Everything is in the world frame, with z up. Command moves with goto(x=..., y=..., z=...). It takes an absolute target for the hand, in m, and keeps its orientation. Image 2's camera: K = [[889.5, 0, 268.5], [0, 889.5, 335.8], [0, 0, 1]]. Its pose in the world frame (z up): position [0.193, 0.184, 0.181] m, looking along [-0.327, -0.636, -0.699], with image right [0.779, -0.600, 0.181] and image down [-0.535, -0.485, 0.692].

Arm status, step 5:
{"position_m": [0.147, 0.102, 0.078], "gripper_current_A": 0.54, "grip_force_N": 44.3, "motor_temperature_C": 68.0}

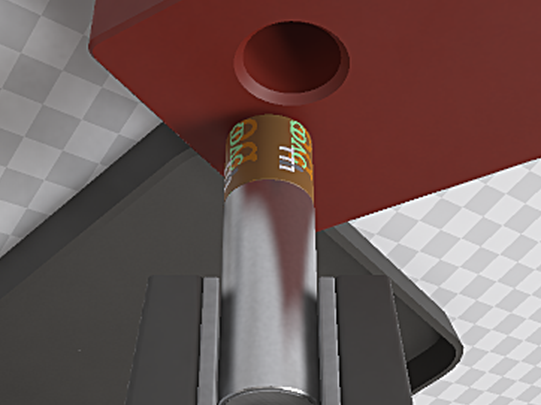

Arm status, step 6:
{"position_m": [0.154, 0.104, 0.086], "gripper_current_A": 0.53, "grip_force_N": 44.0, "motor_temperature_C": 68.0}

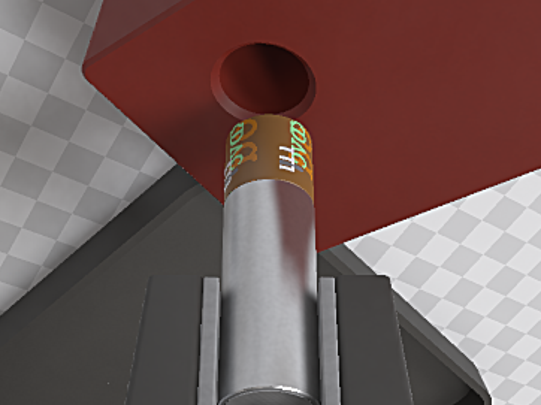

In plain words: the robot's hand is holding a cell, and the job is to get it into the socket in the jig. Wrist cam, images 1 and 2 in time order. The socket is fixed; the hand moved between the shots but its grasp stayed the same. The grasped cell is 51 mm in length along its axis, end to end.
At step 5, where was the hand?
[0.147, 0.102, 0.078]

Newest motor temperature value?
68.0 C

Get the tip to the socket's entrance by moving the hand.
goto(x=0.159, y=0.110, z=0.080)
